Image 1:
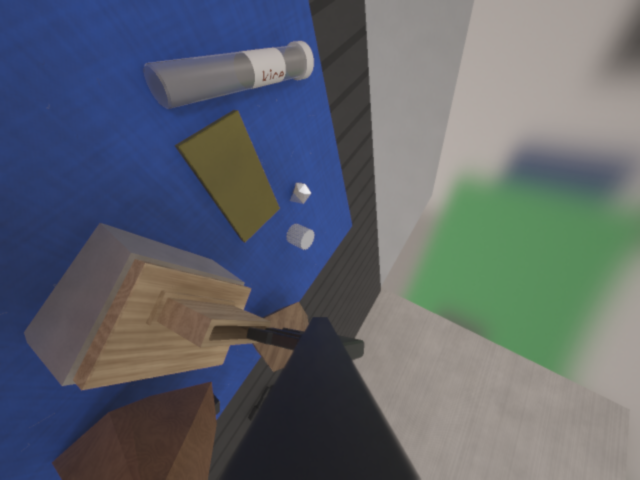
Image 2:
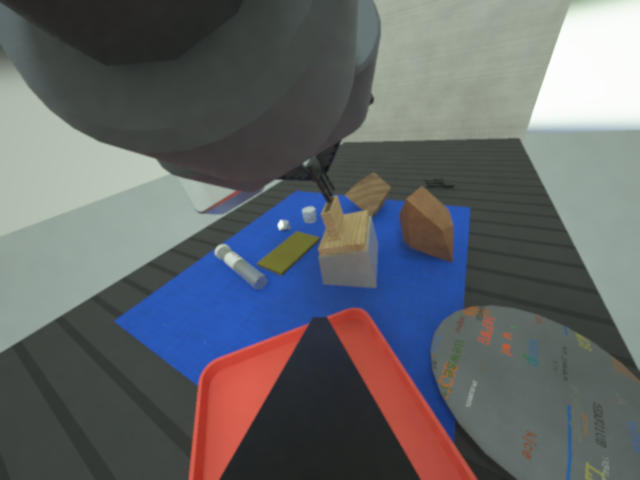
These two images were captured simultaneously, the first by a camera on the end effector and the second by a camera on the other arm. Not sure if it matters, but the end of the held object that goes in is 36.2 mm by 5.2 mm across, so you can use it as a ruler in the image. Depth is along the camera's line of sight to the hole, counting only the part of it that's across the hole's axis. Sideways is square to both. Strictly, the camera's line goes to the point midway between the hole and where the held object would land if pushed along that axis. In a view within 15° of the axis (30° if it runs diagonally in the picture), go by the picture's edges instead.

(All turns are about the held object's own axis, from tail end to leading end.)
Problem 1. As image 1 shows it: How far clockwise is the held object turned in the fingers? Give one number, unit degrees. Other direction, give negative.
19

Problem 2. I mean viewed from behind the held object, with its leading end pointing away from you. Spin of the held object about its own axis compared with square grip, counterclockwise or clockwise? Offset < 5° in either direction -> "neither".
clockwise

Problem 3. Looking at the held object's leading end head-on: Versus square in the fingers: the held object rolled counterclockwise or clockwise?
counterclockwise

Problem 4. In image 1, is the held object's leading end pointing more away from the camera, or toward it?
away

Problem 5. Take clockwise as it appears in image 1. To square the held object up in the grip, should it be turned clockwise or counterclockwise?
counterclockwise
